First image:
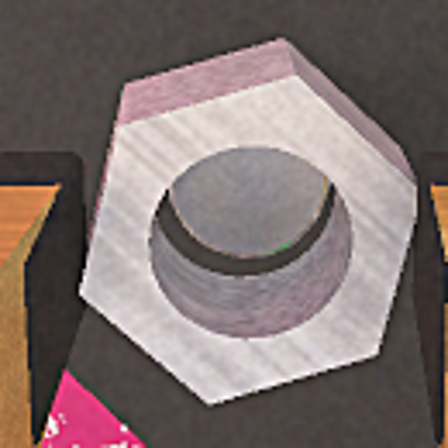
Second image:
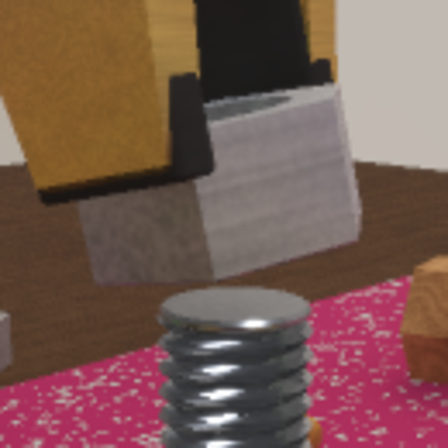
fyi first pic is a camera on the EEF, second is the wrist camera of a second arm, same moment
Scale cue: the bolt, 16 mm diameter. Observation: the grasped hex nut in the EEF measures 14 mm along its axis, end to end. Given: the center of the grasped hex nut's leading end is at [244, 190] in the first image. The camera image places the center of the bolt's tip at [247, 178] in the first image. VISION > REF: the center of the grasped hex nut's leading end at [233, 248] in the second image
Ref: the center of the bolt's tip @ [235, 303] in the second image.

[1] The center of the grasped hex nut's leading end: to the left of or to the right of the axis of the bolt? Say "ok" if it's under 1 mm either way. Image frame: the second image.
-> ok
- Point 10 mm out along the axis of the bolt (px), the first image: [246, 194]
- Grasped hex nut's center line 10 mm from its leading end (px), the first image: [249, 228]
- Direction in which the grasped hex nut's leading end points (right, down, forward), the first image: [-0.09, -0.22, 0.97]
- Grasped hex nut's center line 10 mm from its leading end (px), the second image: [214, 150]
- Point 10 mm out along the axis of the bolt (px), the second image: [235, 205]
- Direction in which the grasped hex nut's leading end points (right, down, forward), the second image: [0.19, 0.95, 0.24]
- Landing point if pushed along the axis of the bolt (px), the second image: [233, 302]
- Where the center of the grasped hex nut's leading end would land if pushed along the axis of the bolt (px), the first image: [245, 181]
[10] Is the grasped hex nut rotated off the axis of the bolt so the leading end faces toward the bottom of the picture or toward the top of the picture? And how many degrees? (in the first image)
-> Up, 10 deg
